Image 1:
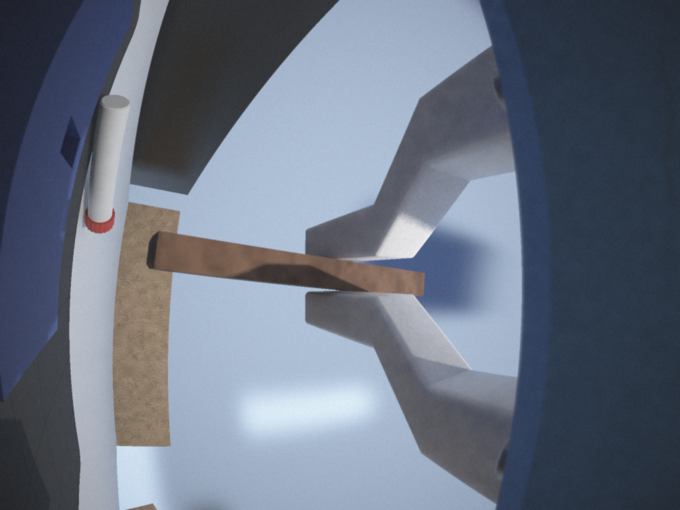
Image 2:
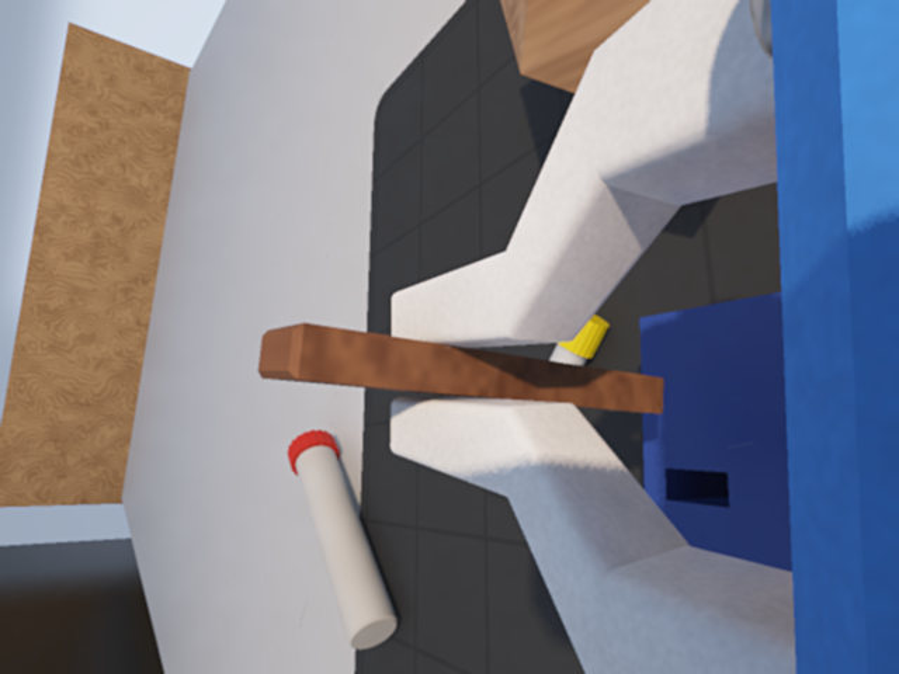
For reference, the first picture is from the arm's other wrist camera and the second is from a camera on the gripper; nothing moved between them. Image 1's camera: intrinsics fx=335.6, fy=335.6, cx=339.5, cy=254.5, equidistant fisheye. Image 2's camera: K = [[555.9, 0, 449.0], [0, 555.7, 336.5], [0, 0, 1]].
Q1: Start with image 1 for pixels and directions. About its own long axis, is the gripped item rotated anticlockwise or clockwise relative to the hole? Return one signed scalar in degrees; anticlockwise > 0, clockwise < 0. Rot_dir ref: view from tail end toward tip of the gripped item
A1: -4.4
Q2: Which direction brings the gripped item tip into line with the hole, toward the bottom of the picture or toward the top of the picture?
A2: Up
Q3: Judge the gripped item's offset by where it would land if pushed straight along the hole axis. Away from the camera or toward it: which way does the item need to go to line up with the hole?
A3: away
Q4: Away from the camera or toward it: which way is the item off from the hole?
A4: toward
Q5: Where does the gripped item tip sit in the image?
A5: x=149, y=251
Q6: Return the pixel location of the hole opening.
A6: x=71, y=144
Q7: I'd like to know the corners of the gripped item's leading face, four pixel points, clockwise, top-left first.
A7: x=152, y=235, x=149, y=262, x=146, y=264, x=149, y=241
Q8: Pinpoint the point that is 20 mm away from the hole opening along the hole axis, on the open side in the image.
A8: x=161, y=162
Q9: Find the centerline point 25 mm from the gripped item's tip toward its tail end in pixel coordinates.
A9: x=261, y=266
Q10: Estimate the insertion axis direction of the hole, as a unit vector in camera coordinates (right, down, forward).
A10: [-0.81, -0.14, -0.57]
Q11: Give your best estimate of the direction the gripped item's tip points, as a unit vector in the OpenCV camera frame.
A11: [-0.81, -0.14, -0.57]
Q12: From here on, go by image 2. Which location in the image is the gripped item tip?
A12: x=634, y=395
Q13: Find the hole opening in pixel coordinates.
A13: x=695, y=486
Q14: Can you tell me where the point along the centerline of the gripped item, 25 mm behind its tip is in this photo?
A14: x=543, y=384
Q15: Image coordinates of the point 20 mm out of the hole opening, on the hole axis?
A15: x=637, y=488
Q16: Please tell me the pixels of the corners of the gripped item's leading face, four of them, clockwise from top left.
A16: x=610, y=382, x=662, y=383, x=661, y=409, x=609, y=405
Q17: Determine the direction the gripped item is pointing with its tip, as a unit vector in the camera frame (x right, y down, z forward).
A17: [0.82, 0.13, 0.56]
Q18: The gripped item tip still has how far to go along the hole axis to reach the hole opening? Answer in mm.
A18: 21 mm
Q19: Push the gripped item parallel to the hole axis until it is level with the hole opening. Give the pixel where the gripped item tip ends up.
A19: x=694, y=402
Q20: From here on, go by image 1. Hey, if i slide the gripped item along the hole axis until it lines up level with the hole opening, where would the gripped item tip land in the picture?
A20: x=51, y=235
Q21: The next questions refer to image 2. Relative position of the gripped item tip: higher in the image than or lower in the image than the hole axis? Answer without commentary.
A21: Higher
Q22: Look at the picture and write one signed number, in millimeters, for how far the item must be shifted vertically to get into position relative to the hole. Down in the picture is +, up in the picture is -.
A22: +18 mm
